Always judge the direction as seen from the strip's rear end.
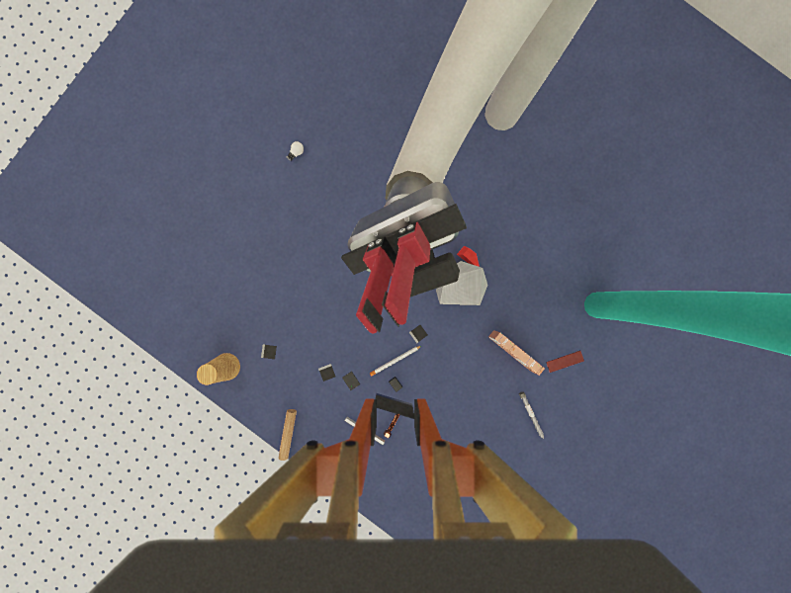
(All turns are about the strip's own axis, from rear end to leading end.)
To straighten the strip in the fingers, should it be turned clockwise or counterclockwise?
Counterclockwise

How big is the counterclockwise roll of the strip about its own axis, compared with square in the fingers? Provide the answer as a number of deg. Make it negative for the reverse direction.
-17
